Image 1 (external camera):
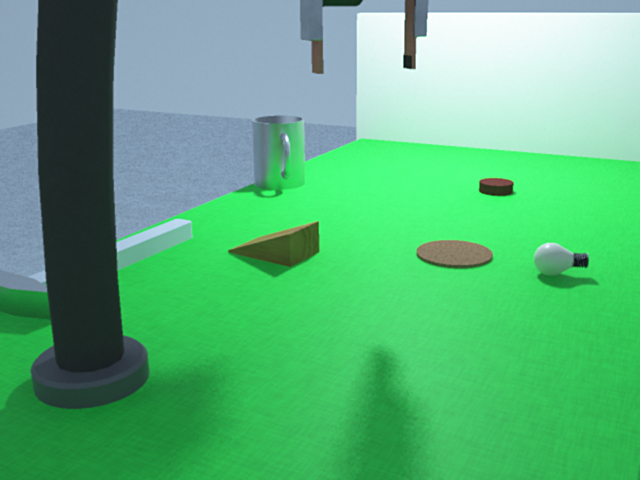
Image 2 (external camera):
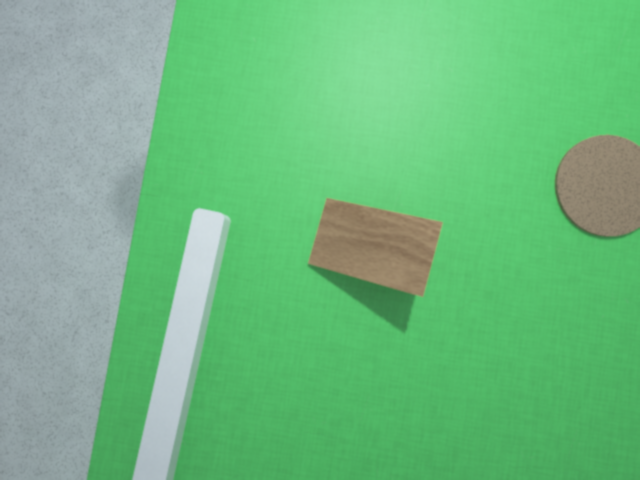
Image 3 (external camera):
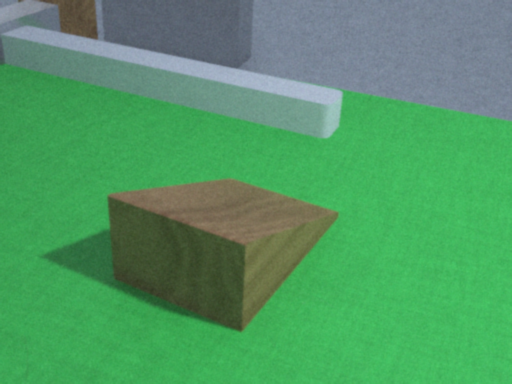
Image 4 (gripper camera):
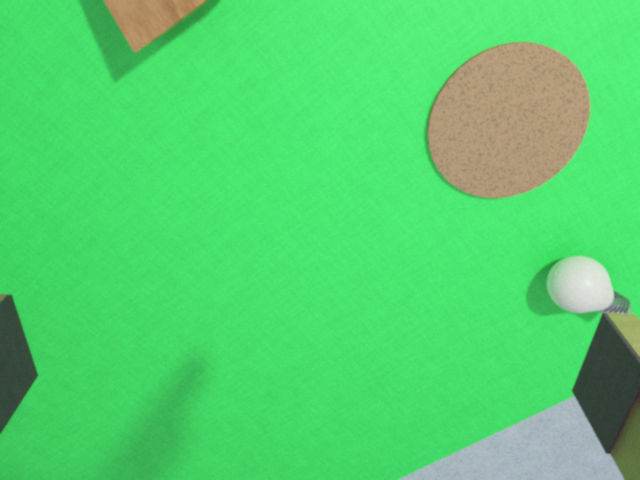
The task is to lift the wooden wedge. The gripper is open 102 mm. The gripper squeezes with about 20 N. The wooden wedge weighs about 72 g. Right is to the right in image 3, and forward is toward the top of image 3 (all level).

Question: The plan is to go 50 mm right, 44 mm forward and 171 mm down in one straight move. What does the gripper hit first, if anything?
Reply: Nothing
